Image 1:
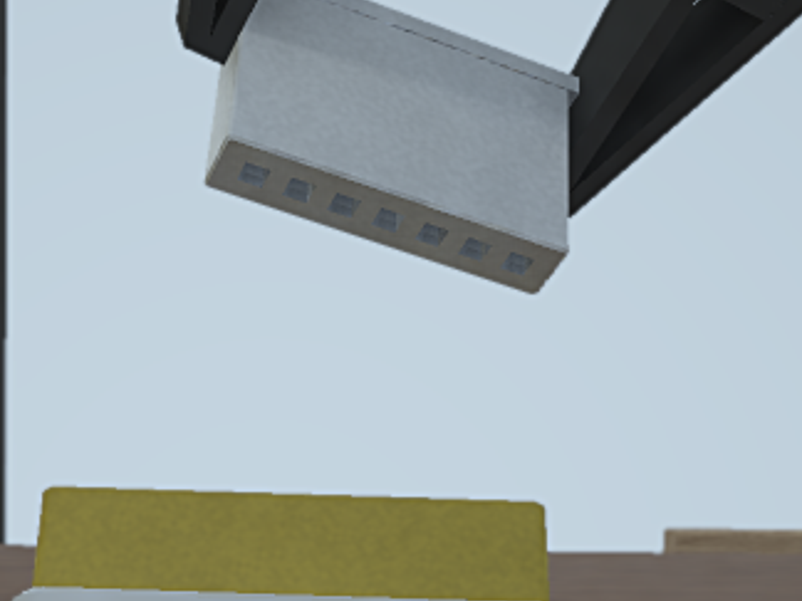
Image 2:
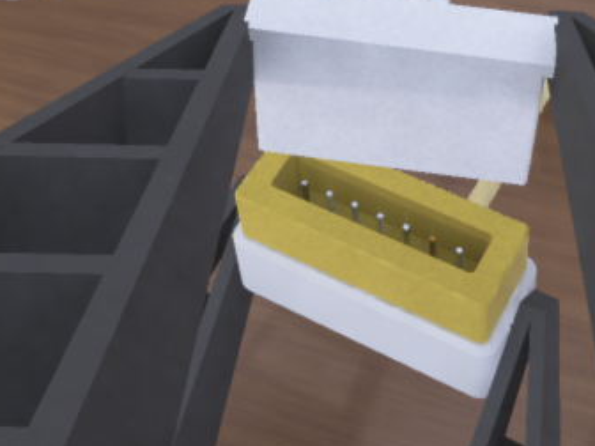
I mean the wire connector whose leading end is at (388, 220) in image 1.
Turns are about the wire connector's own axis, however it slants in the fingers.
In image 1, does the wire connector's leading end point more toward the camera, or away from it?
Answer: toward

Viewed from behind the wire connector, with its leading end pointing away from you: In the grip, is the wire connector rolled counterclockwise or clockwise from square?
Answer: clockwise

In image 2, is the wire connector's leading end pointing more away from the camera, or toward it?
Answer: away

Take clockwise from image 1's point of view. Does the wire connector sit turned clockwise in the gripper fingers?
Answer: no

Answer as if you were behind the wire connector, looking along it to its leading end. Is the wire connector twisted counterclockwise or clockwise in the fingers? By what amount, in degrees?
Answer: clockwise, 7 degrees
